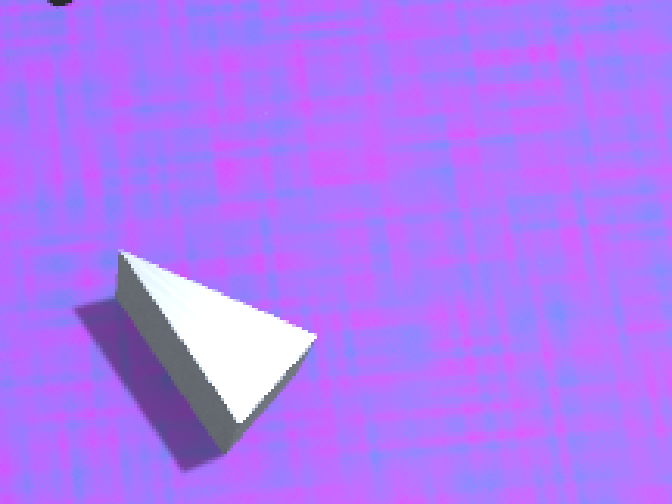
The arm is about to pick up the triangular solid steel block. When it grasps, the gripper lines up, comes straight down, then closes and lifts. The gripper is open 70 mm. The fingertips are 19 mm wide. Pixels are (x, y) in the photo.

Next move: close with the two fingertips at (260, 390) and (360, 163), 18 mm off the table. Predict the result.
A finger hits the triangular solid steel block on the way in.
